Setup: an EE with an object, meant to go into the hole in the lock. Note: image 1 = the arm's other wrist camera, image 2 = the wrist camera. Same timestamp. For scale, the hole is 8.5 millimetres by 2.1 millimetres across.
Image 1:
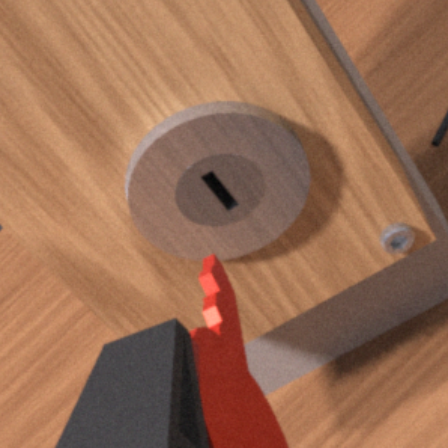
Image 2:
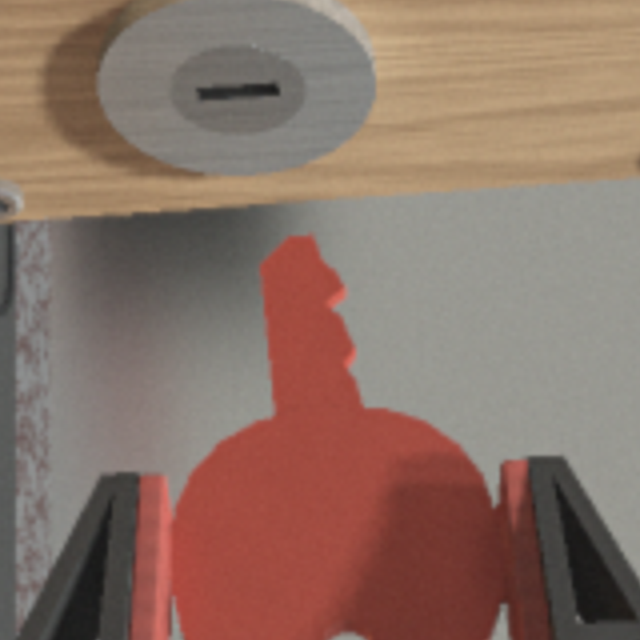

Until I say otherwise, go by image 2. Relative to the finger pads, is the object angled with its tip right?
No

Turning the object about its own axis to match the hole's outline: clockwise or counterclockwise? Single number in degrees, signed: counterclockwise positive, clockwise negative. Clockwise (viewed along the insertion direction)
2.5

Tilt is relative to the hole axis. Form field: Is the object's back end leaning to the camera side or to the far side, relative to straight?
The back end leans 2.3° to the camera side.

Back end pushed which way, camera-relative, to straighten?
Away from the camera.

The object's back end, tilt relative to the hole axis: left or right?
Right

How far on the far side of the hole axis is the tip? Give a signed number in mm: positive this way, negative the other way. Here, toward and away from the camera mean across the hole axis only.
-2

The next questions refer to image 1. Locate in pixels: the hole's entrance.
[220, 191]

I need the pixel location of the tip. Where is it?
[212, 262]

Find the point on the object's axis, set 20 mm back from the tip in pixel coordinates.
[229, 363]

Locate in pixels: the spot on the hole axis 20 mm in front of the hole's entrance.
[243, 276]

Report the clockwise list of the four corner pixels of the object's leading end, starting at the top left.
[202, 259], [214, 253], [222, 264], [211, 270]

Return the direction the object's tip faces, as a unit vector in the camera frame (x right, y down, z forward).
[-0.14, -0.65, 0.74]

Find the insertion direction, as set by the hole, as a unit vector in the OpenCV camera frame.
[-0.20, -0.67, 0.71]

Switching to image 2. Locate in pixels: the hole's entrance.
[238, 91]

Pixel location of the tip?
[300, 241]

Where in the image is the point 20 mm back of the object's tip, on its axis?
[321, 419]

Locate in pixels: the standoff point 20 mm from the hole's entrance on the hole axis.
[240, 249]

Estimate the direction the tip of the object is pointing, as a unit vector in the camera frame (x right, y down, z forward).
[-0.12, -0.82, 0.56]

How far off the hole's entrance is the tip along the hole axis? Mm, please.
21 mm

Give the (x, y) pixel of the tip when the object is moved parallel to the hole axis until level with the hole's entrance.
[293, 76]

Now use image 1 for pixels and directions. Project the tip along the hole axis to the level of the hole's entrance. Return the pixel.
[190, 172]

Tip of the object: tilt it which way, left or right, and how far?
3.1° to the left

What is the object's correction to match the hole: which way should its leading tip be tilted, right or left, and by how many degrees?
Left, 3.1 degrees

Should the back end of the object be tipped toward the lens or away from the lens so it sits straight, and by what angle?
Away from the lens, 2.6°
